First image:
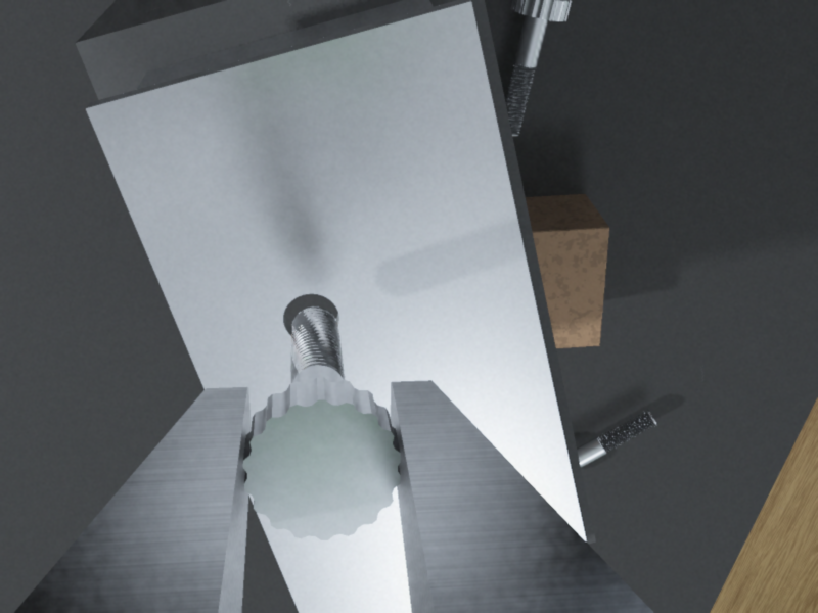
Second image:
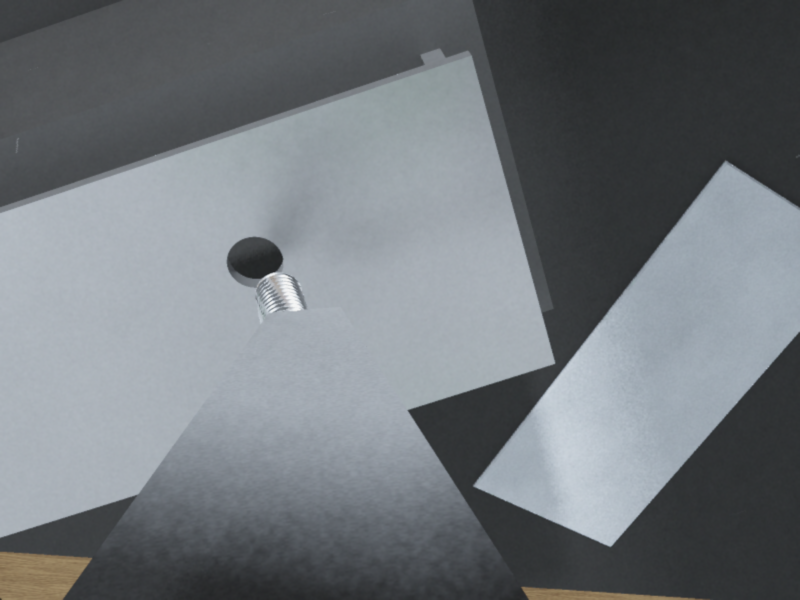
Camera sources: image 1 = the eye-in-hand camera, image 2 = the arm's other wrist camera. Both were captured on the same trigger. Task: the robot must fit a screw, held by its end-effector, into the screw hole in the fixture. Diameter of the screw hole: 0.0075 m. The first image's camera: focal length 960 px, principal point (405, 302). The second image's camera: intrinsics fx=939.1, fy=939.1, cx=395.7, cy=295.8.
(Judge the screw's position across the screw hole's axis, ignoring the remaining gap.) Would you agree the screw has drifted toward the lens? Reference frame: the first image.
Yes
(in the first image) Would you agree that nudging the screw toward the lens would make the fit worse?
Yes
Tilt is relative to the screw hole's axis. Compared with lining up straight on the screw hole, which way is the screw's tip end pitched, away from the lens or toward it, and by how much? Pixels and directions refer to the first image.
Away from the lens, 7°
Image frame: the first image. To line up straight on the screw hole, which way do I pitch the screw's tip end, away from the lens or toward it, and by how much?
Toward the lens, 7°
